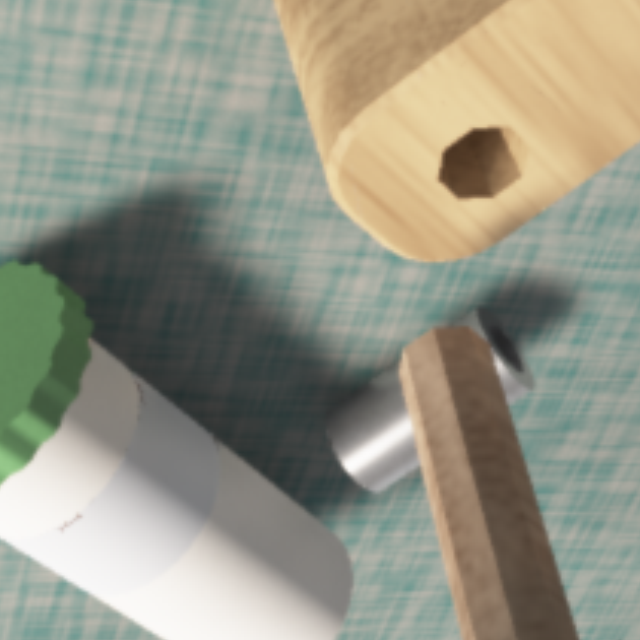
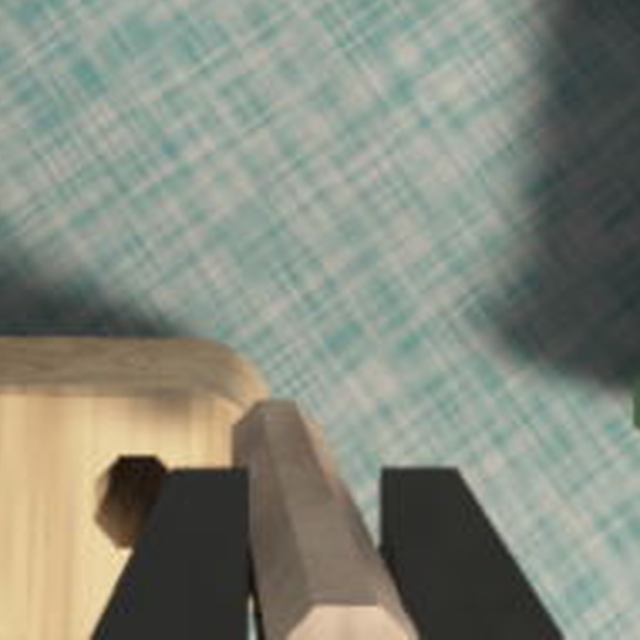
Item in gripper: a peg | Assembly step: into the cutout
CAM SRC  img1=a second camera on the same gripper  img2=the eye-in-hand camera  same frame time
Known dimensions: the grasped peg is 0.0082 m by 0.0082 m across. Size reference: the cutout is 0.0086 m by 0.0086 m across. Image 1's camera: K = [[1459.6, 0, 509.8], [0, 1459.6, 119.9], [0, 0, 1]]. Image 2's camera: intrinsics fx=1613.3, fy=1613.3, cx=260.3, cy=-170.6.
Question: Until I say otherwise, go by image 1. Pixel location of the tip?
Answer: (444, 358)

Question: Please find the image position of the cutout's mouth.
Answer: (483, 163)

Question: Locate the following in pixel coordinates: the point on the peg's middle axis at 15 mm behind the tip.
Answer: (479, 486)

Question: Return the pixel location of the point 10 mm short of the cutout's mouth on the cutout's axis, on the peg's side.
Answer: (513, 232)

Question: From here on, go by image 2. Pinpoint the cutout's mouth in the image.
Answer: (136, 501)

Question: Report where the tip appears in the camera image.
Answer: (275, 446)

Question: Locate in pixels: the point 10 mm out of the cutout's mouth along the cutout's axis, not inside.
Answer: (128, 525)

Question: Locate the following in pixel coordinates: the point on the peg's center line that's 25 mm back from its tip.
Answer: (295, 511)

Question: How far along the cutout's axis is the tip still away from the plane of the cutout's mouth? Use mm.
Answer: 11.0 mm

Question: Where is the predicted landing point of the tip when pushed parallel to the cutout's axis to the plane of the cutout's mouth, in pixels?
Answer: (274, 426)

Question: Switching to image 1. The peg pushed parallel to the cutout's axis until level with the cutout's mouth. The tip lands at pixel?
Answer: (416, 278)

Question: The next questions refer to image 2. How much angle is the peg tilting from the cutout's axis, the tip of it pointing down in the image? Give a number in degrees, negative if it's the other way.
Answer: -1.0

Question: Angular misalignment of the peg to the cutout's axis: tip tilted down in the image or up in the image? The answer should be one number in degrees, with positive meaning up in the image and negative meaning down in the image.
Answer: 1.0

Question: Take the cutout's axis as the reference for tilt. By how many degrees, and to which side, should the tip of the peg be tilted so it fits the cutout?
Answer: 2.8° to the right

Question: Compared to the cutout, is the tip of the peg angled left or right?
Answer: Left.

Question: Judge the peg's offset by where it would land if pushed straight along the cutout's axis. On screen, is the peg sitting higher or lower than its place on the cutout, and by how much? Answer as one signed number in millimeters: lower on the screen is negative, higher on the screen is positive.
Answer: +6.9 mm

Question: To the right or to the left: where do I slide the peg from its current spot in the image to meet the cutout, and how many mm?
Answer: To the left, 13.3 mm

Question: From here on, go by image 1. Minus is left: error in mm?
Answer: -10.0 mm

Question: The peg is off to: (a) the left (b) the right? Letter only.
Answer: a
